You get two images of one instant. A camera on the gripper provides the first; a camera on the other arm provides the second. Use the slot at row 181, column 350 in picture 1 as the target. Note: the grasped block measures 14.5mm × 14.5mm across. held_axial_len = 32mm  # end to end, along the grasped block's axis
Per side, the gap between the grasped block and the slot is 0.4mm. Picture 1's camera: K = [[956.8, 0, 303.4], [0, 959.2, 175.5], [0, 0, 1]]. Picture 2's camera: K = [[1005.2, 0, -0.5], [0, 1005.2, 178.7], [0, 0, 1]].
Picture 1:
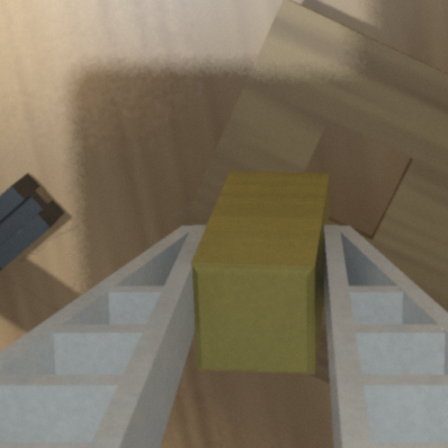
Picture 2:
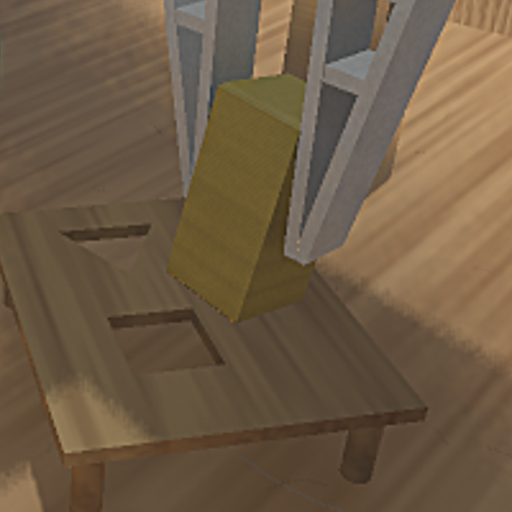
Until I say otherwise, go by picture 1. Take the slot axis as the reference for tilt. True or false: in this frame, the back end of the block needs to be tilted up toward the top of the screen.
True

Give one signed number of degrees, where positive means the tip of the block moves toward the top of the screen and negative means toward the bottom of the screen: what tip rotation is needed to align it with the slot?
-8

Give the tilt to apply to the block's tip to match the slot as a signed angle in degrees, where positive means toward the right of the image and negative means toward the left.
-4°

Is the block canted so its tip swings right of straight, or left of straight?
Right

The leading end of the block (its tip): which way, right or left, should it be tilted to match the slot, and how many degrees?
Left, 4°

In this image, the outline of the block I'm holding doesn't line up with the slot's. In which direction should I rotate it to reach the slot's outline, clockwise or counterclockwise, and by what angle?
Clockwise, 25°.

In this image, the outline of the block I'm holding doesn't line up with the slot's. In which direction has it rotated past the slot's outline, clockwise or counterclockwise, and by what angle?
Counterclockwise, 25°.

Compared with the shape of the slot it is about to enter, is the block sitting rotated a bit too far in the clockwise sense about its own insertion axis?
No

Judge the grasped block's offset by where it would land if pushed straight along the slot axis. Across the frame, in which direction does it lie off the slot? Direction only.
left

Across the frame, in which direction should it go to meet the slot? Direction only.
right

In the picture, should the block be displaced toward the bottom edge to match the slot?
No
